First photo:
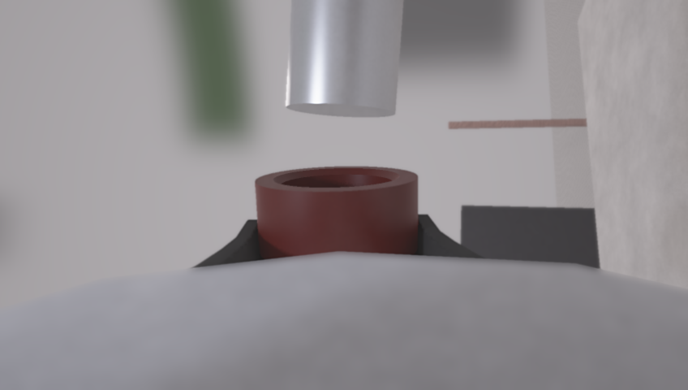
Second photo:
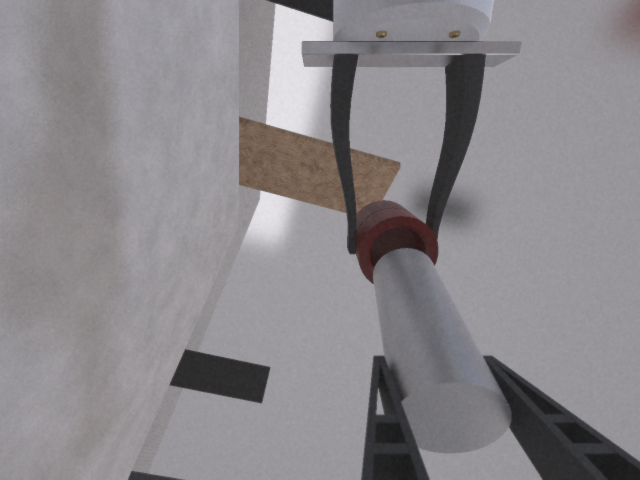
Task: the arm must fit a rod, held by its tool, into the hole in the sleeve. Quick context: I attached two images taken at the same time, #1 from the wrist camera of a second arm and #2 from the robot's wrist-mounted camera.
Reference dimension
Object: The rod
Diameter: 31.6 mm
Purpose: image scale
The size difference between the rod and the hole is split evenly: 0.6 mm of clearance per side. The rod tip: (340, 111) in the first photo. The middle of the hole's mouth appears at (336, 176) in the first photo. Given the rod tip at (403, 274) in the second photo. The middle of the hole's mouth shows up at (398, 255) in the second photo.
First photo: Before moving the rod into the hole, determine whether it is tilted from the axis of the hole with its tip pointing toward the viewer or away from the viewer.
toward
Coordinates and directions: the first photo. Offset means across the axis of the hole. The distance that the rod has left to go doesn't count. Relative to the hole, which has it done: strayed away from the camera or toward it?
away
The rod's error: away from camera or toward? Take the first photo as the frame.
Away from the camera.
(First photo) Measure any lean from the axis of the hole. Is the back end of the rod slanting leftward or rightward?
It slants rightward.
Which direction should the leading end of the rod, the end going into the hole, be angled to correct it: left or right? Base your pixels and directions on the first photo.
right
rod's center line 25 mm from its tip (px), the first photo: (346, 22)
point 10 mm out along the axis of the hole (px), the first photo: (335, 141)
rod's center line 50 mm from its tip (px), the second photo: (427, 349)
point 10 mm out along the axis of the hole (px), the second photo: (403, 261)
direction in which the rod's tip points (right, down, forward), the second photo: [0.09, -0.43, 0.90]
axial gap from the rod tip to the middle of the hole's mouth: 1.85 cm
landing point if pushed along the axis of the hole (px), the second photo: (394, 261)
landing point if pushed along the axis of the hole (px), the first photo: (342, 174)
